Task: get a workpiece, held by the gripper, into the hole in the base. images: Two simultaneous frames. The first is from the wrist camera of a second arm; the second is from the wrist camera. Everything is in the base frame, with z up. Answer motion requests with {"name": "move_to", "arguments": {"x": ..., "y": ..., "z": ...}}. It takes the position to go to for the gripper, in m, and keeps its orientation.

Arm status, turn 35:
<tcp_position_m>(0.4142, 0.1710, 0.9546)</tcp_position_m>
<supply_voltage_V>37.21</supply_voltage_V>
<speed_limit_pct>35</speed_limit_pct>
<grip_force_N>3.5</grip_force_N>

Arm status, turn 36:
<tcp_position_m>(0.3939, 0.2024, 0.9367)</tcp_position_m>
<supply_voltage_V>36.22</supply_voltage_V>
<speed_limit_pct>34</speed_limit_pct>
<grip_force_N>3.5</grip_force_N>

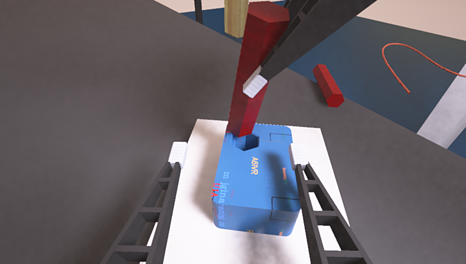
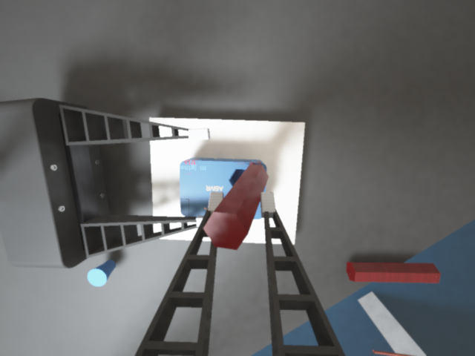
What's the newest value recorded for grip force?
3.5 N

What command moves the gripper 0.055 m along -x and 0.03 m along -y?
{"name": "move_to", "arguments": {"x": 0.3389, "y": 0.1724, "z": 0.9367}}

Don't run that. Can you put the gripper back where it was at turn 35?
{"name": "move_to", "arguments": {"x": 0.4142, "y": 0.1710, "z": 0.9546}}
